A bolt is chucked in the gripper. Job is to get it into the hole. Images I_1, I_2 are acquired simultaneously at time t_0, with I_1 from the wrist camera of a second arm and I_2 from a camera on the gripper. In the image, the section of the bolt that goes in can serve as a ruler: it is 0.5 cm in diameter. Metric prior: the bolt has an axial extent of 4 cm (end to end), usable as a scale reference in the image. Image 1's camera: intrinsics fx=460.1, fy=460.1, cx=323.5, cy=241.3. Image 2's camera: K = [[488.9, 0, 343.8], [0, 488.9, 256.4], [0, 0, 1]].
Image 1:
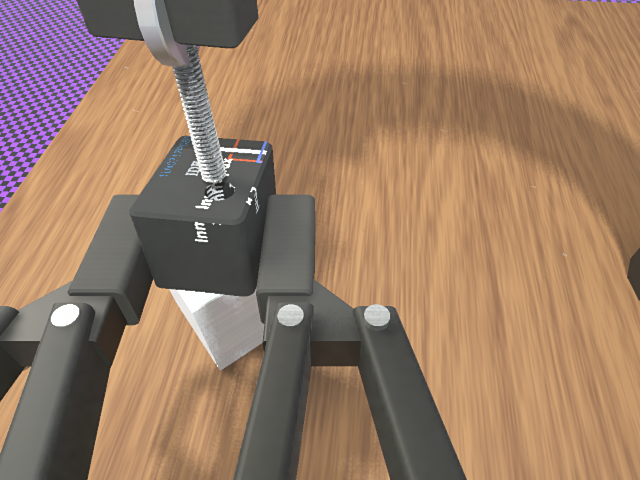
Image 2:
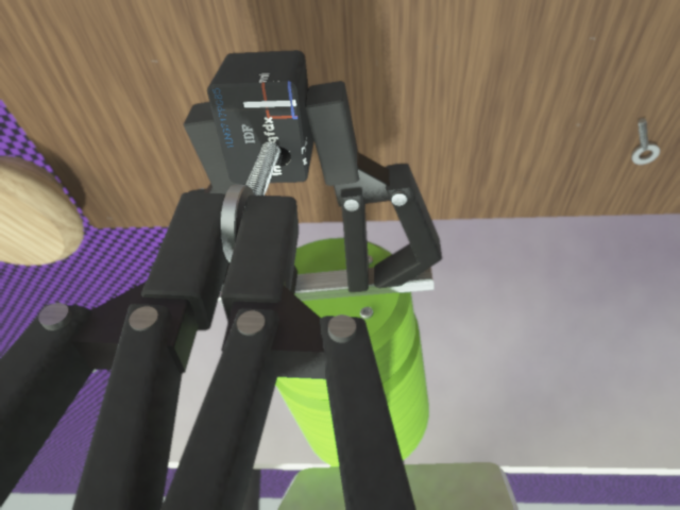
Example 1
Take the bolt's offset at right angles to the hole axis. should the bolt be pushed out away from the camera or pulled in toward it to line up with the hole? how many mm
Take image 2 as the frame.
pushed out away from the camera, 2.1 mm
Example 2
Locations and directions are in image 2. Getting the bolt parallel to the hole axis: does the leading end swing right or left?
Left
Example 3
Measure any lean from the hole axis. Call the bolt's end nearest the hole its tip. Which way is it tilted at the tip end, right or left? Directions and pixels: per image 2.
right
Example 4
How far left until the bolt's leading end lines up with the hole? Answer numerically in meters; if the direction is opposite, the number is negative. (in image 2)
-0.0028
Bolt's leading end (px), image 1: x=214, y=176
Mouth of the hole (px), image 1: x=219, y=191
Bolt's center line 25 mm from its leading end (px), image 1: x=183, y=51
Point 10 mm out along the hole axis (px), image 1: x=211, y=147
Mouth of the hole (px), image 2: x=280, y=156
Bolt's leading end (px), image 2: x=271, y=149
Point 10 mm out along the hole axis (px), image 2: x=274, y=177
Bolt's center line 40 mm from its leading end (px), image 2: x=231, y=249
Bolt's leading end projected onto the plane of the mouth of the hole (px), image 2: x=271, y=147
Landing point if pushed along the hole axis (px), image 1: x=215, y=181
